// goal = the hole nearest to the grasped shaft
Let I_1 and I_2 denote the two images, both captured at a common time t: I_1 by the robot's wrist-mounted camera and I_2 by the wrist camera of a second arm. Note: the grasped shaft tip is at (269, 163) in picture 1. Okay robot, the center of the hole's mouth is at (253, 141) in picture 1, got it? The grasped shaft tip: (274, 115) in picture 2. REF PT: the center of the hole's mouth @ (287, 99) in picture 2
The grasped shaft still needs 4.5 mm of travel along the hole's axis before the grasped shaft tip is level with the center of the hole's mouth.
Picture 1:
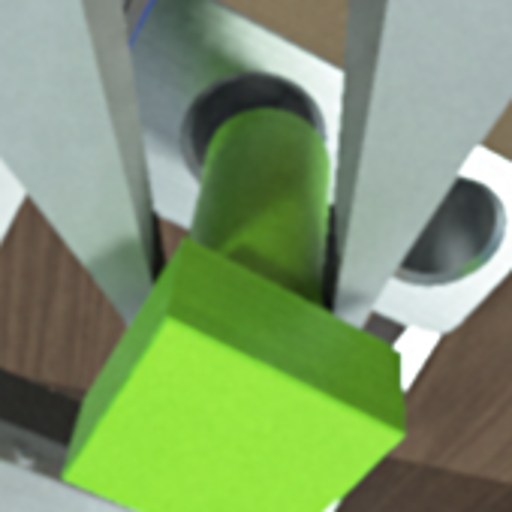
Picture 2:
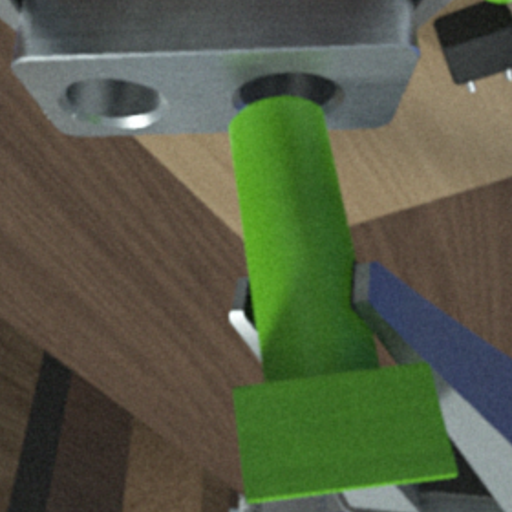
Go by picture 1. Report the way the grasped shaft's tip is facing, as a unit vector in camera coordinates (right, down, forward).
[0.10, -0.74, 0.67]
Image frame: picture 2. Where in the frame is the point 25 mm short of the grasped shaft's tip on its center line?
(292, 210)
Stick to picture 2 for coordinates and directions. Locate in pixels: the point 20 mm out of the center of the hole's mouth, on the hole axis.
(291, 174)
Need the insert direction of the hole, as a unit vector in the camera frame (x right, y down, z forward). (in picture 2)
[0.01, -0.90, 0.43]
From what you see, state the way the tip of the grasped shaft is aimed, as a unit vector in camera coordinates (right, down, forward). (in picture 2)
[-0.12, -0.88, 0.45]
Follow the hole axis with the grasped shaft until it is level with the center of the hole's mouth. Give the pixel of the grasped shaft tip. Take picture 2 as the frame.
(274, 99)
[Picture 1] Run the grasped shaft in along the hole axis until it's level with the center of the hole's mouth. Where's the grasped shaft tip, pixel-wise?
(268, 150)
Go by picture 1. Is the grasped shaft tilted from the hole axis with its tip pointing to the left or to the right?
Right
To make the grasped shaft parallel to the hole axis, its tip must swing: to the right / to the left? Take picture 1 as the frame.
Left
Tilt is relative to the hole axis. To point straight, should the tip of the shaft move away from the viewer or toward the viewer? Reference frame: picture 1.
toward
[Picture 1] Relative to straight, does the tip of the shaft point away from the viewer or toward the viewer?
away
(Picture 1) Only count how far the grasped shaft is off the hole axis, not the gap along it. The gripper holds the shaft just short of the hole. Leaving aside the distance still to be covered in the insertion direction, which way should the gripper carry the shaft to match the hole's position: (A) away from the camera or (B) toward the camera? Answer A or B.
B
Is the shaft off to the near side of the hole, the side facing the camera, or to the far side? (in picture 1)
far
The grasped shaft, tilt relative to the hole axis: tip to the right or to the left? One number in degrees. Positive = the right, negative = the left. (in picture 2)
-7.3
